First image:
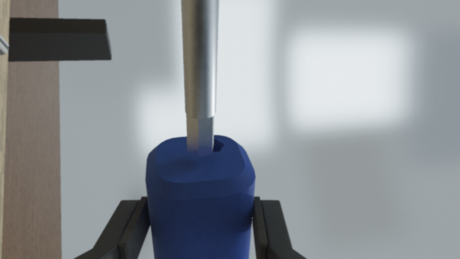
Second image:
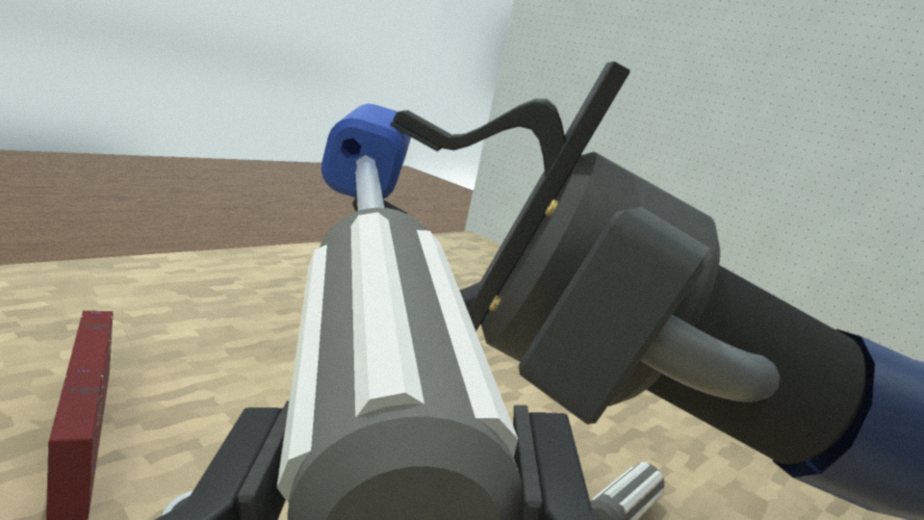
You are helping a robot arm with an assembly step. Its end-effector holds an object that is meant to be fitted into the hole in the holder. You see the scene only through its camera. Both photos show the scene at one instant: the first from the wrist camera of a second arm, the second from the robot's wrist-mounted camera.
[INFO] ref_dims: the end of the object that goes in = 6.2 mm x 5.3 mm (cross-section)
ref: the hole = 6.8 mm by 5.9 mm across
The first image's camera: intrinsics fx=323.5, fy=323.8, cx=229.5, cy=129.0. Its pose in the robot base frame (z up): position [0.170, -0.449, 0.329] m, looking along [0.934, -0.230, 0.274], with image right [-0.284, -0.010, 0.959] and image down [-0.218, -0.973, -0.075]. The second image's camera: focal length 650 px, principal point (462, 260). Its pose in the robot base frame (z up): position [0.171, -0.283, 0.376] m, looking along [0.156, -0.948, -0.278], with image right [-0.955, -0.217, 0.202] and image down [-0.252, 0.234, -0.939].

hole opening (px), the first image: (210, 145)
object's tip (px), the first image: (200, 149)
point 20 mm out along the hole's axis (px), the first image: (210, 63)
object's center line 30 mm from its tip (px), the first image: (200, 7)
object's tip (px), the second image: (365, 164)
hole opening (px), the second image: (350, 148)
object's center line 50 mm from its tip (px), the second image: (371, 214)
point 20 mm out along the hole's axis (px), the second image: (340, 160)
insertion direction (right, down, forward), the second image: [-0.02, -0.32, 0.95]
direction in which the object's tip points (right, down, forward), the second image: [-0.16, -0.36, 0.92]
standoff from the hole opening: 2.7 mm
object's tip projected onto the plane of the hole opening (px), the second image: (366, 163)
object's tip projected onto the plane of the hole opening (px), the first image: (200, 159)
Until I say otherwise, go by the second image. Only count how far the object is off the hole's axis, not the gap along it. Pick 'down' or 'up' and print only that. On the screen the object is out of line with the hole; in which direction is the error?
down
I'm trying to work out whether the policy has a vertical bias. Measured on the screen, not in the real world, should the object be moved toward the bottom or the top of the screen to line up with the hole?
Top
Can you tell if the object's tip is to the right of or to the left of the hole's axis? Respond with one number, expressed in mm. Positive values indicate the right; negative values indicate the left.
+4.6
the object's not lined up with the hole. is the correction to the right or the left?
to the left
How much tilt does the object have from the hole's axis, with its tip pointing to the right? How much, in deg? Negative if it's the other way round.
-8
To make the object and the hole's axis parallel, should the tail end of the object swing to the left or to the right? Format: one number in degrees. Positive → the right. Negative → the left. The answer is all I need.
-8
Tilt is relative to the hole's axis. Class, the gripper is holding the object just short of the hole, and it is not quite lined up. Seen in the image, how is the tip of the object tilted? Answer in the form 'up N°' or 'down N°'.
up 3°
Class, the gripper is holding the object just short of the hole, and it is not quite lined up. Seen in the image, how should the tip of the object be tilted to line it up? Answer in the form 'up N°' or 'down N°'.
down 3°
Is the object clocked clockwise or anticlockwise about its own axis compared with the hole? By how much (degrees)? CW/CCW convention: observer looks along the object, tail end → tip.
anticlockwise, 16°
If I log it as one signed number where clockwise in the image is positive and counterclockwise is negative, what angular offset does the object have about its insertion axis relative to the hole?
-16°
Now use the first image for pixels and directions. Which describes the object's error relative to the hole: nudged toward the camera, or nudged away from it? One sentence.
It's nudged toward the camera.
